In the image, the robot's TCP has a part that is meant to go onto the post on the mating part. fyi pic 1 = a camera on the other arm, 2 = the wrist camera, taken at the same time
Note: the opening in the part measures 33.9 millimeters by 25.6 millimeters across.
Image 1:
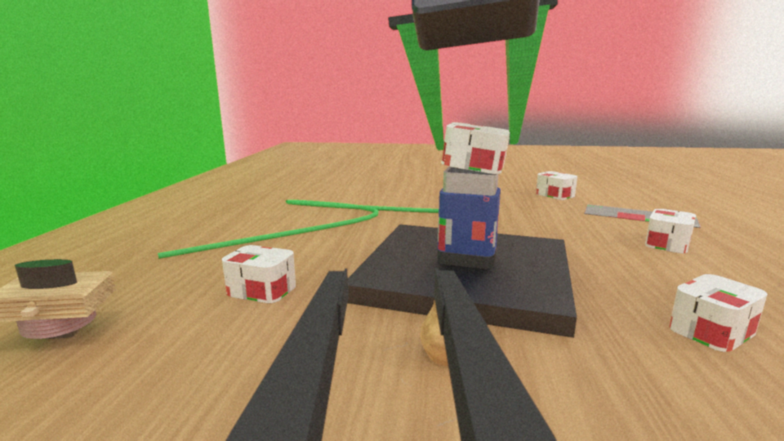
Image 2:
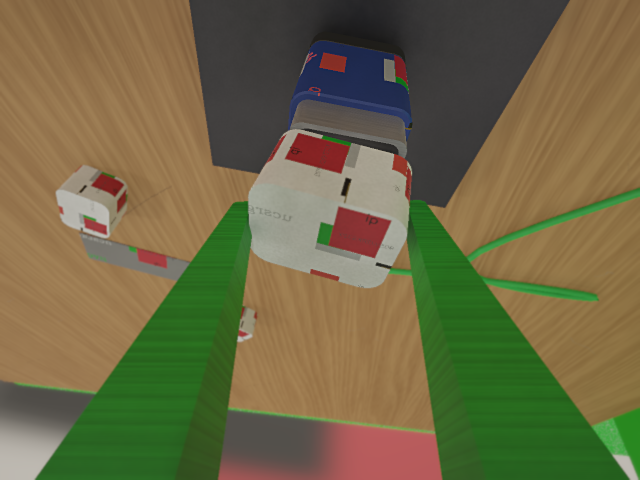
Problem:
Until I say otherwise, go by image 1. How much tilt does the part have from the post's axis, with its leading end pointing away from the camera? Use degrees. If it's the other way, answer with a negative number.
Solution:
1

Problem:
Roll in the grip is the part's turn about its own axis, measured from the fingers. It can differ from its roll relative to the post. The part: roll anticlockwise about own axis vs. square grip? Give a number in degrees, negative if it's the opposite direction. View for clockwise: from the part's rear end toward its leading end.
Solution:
-10

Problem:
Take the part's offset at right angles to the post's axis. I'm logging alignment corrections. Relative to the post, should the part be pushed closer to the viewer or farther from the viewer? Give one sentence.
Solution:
It should be pushed closer to the viewer.

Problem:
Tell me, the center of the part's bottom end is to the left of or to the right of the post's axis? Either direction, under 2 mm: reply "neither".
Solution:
neither

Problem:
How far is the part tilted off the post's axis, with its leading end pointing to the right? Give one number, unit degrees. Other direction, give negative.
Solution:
-6

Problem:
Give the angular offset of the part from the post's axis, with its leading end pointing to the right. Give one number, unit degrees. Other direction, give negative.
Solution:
-6

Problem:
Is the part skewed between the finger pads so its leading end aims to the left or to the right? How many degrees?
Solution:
12° left
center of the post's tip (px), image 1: (471, 170)
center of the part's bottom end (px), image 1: (472, 165)
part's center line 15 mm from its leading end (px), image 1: (476, 142)
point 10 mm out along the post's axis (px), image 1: (472, 154)
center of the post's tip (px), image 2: (342, 167)
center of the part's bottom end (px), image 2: (338, 183)
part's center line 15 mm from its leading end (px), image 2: (328, 218)
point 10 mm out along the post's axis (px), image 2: (339, 190)
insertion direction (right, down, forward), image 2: [0.11, -0.75, 0.65]
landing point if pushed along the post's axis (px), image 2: (339, 178)
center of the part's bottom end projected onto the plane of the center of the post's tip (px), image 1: (472, 169)

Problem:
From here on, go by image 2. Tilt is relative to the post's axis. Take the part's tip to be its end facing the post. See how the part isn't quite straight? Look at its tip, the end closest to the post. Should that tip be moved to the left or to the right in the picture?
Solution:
Left

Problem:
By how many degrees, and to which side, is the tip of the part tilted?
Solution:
7° to the right
